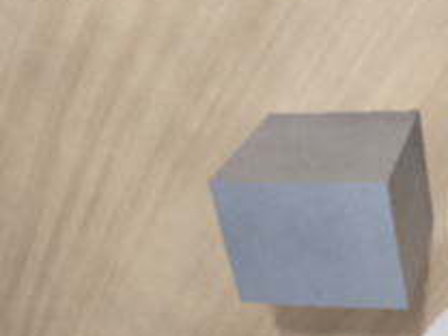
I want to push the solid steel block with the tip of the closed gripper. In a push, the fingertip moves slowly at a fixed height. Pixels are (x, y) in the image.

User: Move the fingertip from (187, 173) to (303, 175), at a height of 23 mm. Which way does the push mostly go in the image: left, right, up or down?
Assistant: right

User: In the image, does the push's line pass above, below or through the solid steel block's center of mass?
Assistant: Above it

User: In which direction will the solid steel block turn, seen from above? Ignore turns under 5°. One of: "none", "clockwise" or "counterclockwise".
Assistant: clockwise
